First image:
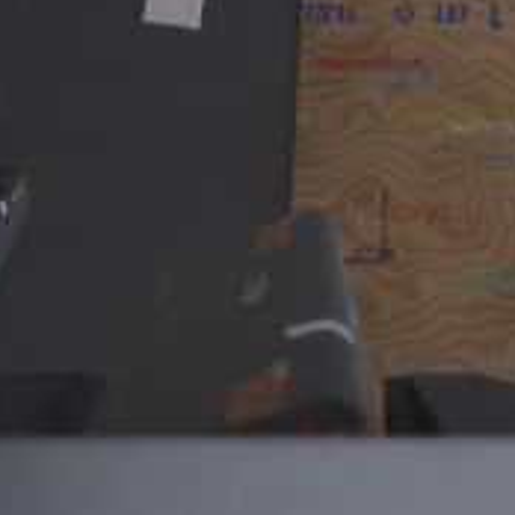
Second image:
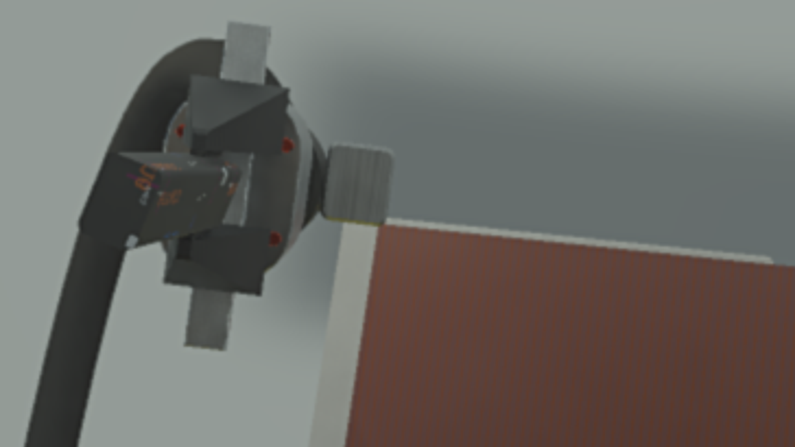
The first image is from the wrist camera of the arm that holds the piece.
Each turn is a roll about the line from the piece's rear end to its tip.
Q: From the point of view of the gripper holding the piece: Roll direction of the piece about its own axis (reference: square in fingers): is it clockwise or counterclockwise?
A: Counterclockwise

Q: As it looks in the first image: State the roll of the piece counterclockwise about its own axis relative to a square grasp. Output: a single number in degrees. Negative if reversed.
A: 15

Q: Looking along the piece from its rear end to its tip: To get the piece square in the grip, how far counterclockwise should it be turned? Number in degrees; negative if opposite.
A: -15
